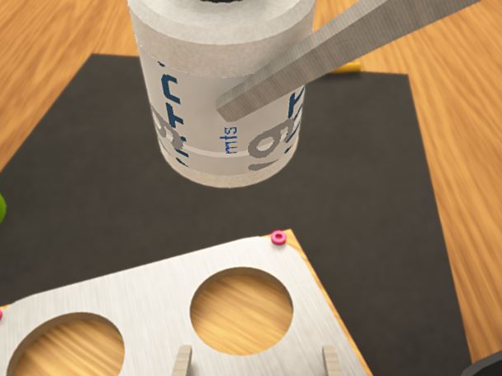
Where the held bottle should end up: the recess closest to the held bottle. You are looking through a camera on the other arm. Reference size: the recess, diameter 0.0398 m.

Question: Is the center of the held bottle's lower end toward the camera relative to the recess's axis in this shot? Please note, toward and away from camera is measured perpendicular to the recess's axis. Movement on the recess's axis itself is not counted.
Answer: No
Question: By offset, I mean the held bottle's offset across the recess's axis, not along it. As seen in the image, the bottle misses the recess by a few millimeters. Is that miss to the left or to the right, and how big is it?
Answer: To the left, 3 mm
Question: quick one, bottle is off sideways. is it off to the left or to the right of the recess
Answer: to the left
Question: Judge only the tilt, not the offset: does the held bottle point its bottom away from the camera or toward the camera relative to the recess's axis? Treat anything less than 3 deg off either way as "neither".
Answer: Away
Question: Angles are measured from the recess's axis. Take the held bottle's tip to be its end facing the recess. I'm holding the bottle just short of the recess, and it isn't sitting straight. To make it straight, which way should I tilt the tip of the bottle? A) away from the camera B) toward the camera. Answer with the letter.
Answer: B
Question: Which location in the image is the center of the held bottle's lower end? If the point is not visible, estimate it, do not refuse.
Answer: (229, 136)
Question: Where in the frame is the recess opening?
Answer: (241, 307)
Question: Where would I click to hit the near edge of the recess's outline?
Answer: (243, 355)
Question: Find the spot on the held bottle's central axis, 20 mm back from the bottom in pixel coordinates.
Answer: (226, 81)
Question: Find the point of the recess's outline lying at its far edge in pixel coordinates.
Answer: (240, 266)
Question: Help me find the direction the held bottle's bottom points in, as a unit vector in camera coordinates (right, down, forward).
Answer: [-0.02, 0.57, 0.82]
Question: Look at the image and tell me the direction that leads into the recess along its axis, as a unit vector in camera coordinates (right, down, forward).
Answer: [-0.01, 0.72, 0.69]
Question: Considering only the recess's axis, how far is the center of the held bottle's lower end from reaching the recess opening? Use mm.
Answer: 77 mm
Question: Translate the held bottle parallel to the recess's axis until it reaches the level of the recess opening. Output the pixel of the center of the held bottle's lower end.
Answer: (234, 295)
